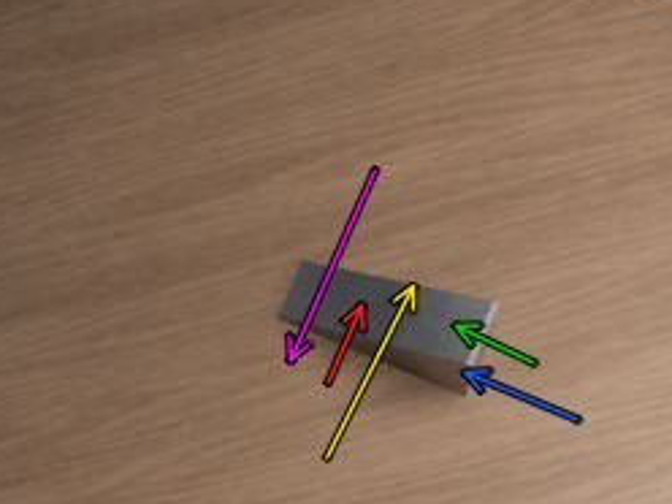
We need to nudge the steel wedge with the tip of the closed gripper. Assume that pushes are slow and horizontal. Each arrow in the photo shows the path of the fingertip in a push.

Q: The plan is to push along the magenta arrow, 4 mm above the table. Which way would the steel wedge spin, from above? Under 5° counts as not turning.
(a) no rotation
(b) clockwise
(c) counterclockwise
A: c

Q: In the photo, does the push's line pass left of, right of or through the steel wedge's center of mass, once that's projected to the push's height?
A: Left of it

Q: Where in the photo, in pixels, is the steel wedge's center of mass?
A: (411, 329)

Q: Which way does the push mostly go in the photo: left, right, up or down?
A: down

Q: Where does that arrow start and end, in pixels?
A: From (375, 169) to (290, 359)
